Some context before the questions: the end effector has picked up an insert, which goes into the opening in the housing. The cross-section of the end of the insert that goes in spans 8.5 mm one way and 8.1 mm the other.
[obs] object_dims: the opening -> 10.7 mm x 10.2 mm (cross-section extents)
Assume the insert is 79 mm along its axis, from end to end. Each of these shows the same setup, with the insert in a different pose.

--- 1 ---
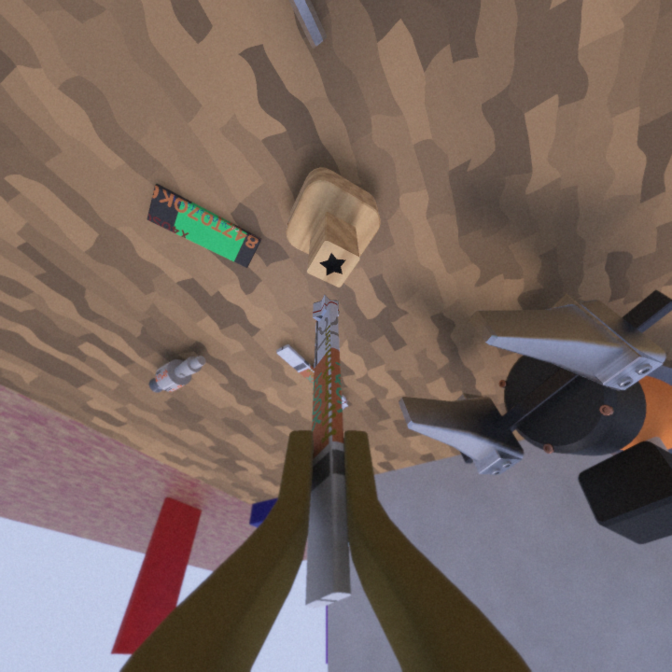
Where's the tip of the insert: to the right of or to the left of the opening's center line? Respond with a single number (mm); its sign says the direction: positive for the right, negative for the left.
-2.4

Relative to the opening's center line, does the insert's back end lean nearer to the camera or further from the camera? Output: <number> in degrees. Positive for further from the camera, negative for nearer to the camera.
-3

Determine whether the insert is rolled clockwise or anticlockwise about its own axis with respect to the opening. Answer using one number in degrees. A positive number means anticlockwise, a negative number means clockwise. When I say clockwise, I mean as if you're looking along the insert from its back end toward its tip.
0

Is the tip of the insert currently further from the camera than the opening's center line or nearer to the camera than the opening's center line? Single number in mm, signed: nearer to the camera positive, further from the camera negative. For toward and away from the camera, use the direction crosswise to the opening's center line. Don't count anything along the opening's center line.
-0.8

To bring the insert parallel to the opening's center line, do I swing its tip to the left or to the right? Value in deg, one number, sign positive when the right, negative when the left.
1

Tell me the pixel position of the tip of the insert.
(326, 304)

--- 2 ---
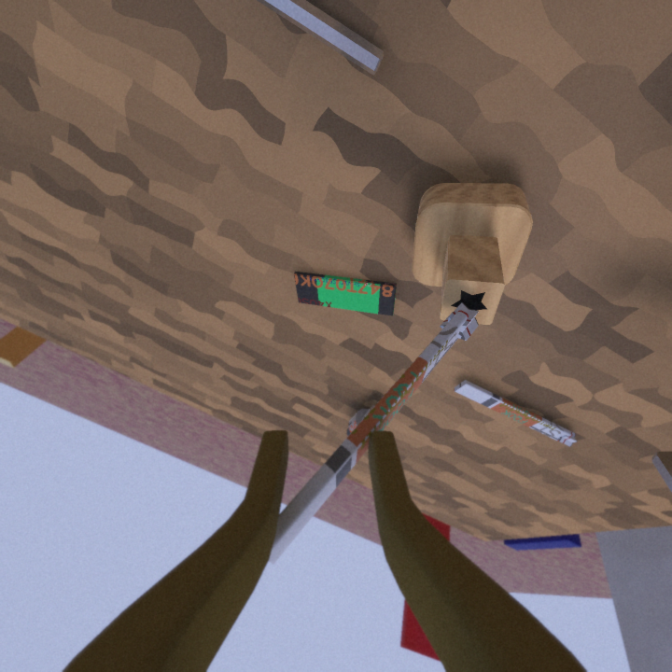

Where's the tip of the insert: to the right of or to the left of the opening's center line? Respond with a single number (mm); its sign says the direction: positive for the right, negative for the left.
-0.9

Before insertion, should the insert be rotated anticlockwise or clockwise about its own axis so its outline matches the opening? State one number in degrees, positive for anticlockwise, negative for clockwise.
6

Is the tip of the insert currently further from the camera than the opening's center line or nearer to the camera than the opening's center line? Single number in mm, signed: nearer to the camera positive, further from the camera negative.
-1.2

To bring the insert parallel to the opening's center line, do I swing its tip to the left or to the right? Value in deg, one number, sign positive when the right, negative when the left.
-26

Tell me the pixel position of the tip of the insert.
(467, 314)

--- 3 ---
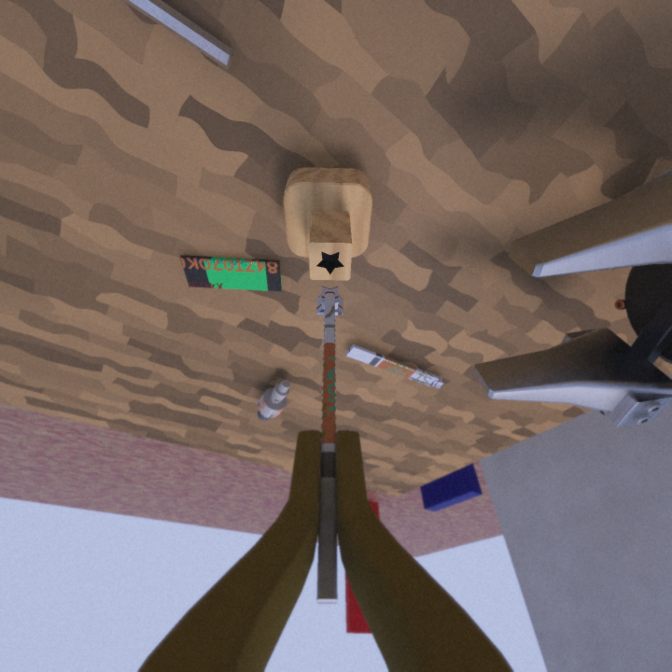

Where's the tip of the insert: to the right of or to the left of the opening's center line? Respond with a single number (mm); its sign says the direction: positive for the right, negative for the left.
0.0

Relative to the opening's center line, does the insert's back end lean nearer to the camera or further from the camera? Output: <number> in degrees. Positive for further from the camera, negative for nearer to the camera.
0

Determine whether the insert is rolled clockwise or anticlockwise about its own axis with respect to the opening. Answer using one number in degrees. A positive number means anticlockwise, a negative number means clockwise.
0

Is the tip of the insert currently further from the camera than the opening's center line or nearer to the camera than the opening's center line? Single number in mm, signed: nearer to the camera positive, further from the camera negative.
0.0

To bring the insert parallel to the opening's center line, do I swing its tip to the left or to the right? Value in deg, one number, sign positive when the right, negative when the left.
0

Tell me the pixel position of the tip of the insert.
(329, 294)

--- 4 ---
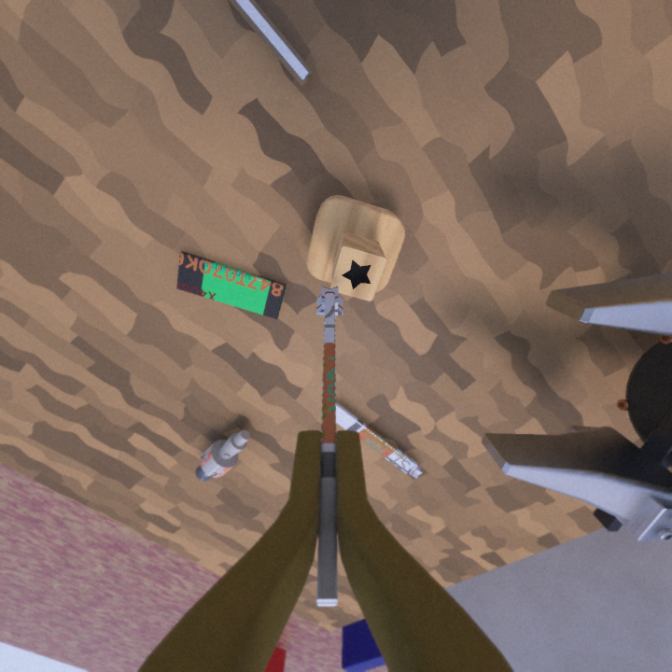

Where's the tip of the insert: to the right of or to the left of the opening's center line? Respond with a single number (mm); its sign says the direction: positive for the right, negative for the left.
-9.2

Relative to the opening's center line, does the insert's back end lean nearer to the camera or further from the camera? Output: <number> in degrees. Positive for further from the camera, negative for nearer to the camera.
17

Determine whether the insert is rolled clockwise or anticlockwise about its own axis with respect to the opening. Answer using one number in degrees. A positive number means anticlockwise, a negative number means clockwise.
14

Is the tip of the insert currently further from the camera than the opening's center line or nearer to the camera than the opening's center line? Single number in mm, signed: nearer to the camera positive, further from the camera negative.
-4.8

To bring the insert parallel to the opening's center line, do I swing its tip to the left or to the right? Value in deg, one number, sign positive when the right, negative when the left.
2

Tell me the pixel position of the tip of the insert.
(329, 294)

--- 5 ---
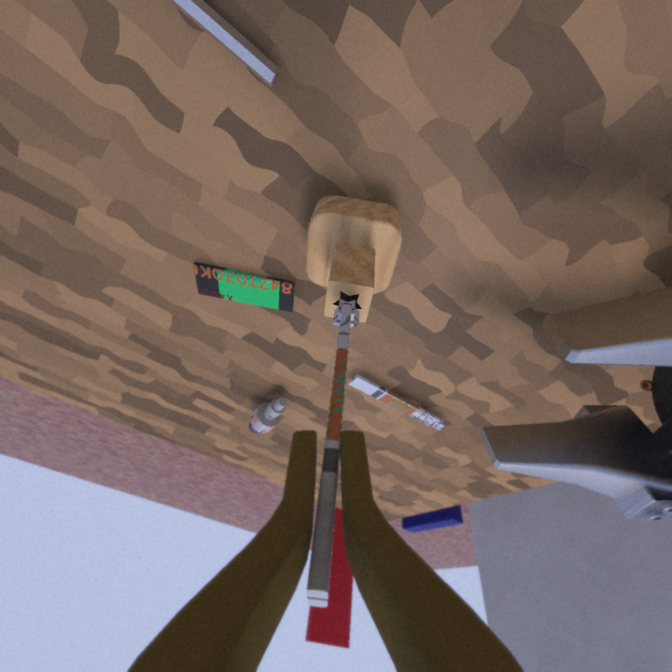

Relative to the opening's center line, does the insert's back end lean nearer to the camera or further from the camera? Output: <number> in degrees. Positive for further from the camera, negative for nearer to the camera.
-5

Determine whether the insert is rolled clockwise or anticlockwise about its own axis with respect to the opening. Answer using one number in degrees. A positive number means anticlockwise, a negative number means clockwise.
5

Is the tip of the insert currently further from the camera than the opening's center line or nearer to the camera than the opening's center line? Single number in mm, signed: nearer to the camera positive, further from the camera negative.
0.5

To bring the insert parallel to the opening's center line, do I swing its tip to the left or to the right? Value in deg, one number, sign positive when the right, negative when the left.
1

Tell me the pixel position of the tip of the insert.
(347, 307)

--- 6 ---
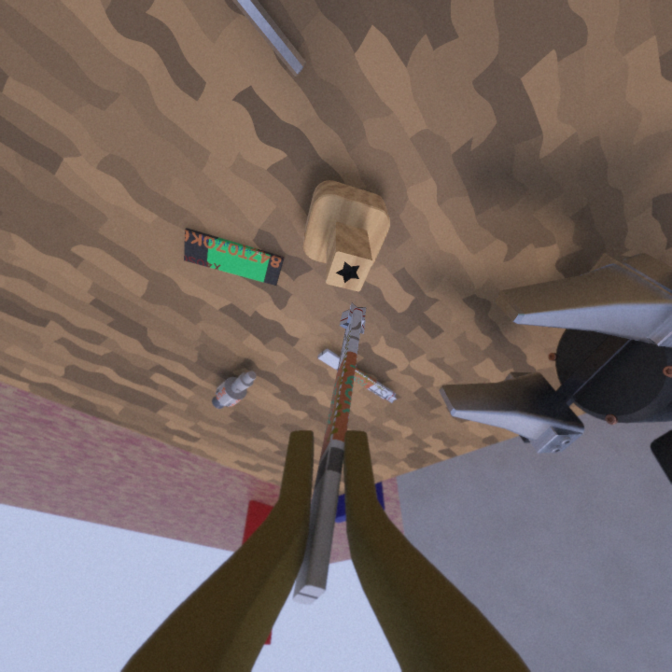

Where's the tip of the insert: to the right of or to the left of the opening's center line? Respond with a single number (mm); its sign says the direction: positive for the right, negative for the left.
1.3

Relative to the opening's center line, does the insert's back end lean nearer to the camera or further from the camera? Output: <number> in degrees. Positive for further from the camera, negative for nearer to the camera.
-8

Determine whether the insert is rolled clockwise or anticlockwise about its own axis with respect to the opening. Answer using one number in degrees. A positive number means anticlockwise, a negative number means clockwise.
0

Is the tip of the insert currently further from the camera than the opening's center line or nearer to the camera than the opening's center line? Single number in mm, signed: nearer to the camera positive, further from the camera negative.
2.3

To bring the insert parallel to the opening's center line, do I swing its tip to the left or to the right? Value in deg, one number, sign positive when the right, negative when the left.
-8

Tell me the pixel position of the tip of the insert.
(355, 312)

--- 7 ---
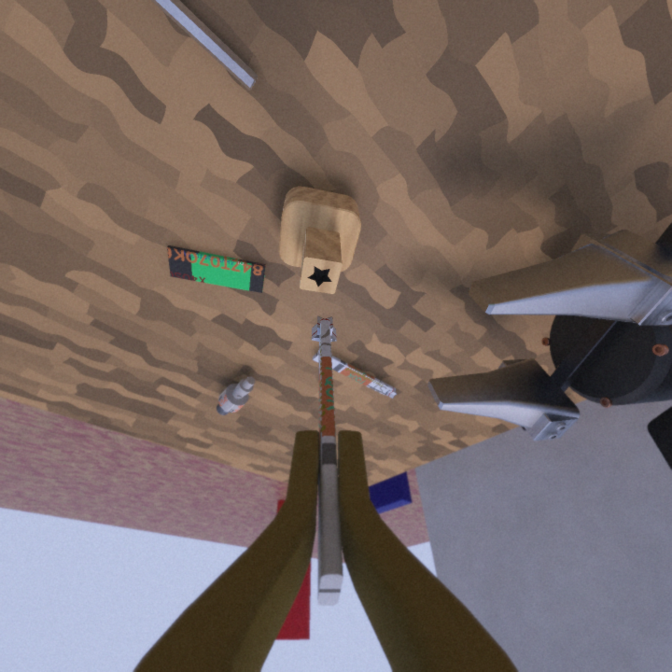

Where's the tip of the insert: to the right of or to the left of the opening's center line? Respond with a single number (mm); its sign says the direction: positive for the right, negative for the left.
1.4

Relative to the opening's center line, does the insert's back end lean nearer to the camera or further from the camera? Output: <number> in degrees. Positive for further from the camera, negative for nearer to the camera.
-13

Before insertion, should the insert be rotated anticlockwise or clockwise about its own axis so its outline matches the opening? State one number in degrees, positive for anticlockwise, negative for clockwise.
-6

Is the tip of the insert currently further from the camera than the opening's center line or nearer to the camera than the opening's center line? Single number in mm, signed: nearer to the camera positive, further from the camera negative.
-0.2

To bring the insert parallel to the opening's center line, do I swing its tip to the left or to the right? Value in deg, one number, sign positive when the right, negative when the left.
0

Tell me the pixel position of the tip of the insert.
(324, 324)

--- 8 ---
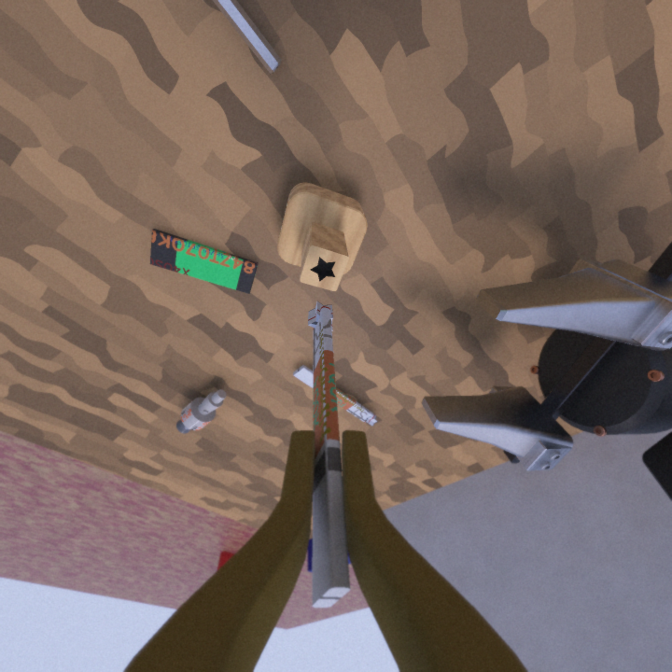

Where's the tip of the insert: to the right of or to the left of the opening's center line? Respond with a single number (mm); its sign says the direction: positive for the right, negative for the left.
-1.6

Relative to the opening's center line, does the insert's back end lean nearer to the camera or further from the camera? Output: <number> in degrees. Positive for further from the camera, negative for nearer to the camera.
0

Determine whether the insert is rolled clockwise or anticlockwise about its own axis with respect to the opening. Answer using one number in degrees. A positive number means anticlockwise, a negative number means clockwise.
0

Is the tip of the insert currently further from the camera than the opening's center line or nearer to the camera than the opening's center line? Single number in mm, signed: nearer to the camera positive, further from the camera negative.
-4.3

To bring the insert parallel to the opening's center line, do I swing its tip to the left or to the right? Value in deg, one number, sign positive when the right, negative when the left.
0

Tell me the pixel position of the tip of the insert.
(321, 310)
